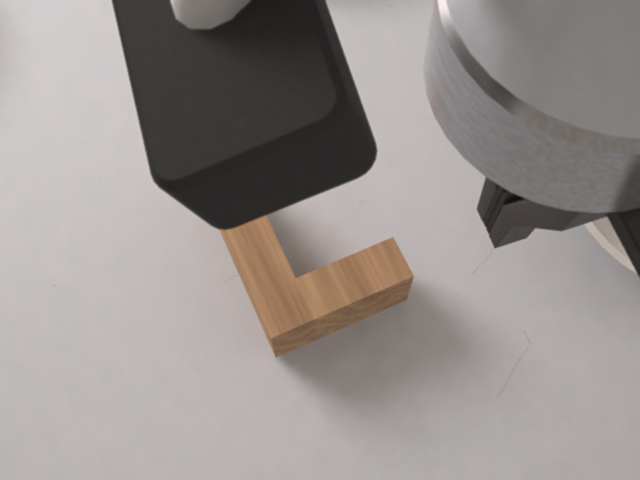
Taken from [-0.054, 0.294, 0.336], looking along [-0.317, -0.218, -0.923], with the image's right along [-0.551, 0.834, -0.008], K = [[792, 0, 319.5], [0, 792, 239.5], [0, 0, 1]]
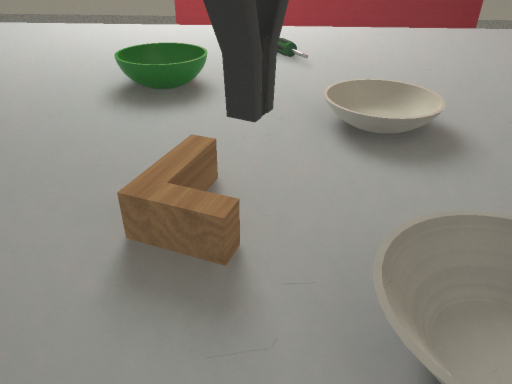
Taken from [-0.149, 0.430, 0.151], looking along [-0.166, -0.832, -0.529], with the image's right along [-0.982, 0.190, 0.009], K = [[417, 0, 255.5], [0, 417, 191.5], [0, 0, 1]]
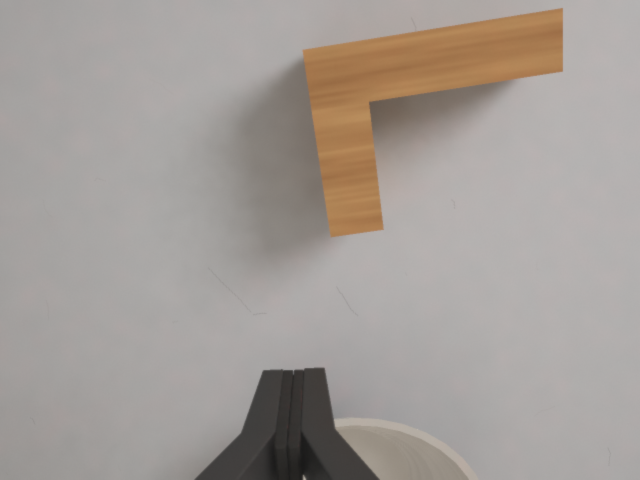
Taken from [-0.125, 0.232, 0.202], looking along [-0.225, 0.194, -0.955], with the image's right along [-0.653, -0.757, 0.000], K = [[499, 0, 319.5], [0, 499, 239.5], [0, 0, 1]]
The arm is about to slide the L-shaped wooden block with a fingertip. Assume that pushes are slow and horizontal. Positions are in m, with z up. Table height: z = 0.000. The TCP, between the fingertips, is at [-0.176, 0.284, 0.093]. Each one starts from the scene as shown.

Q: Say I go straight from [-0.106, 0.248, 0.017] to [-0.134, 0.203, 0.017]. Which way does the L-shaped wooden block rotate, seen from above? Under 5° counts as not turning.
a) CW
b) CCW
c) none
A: a

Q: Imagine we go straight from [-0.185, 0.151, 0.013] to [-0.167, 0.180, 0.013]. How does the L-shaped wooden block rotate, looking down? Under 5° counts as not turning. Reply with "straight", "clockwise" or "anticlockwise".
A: straight

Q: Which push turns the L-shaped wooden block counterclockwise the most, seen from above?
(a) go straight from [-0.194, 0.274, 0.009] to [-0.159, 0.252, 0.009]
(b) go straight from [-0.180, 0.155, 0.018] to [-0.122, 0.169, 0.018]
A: (b)

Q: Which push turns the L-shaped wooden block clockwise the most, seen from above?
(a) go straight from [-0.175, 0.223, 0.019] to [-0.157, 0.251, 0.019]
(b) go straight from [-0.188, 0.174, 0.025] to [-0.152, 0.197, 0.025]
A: (a)

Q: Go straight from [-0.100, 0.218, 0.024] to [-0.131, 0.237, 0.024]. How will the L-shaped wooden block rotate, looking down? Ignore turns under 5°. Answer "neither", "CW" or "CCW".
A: CCW

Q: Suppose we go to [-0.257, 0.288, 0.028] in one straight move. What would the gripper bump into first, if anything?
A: The bowl

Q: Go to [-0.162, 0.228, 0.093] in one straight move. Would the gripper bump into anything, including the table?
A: No.

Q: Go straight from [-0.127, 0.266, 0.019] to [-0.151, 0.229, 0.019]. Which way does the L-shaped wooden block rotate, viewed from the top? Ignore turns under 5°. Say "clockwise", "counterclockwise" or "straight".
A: counterclockwise

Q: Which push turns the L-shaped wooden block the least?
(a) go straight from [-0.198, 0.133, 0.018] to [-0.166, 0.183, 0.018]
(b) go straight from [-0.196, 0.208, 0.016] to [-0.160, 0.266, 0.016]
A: (a)

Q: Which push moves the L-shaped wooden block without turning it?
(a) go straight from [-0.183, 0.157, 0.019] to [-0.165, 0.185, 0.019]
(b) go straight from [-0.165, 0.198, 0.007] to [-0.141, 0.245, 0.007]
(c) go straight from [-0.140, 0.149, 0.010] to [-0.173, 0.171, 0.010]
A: (a)
